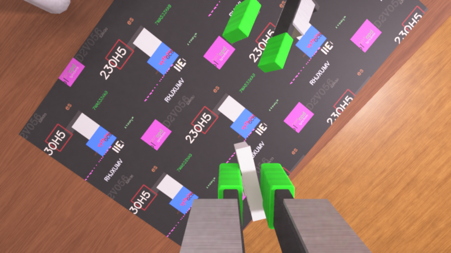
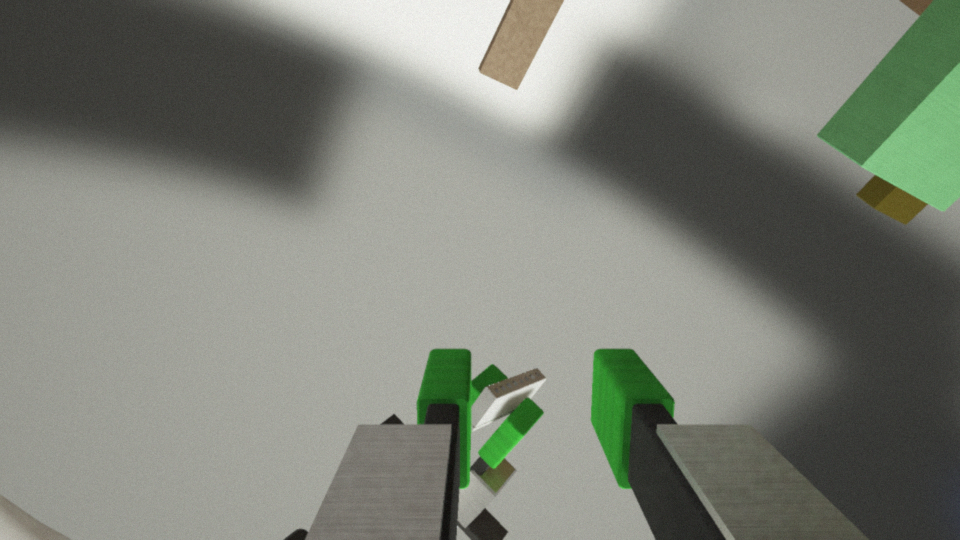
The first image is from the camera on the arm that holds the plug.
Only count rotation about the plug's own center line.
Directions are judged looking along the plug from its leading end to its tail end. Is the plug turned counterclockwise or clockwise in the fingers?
Clockwise
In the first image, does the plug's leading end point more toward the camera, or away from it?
Away
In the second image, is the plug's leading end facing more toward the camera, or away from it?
Toward
